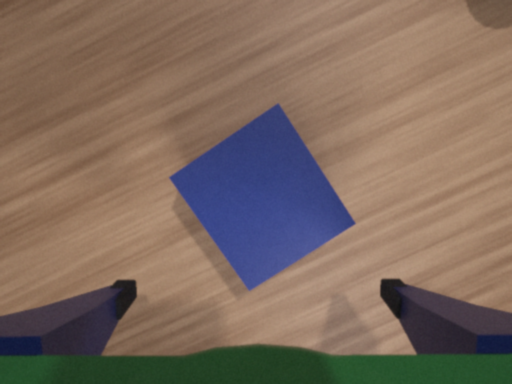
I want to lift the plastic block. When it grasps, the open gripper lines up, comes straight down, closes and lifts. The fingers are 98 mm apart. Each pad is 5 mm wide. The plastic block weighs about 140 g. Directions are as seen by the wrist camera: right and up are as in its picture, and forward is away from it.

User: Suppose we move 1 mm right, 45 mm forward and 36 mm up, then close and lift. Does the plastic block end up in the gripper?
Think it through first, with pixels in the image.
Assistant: Open fingertips: [164, 198] and [353, 197]
Their height above the table: 10 mm
Way in: clear.
The fingers overlap it by 35 mm from their tips.
Width at the pads: 70 mm
Once gripped, the pads press on it about 10° from head-on.
Weight: about 140 g
Center of mass: [262, 192], 8 mm horizontally from the middle of where it's gripped
The pads can hold that.
Answer: Yes

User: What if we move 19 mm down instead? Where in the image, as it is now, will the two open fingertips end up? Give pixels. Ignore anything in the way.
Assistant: [137, 336] and [379, 335]

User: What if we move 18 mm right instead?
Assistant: [181, 288] and [424, 287]
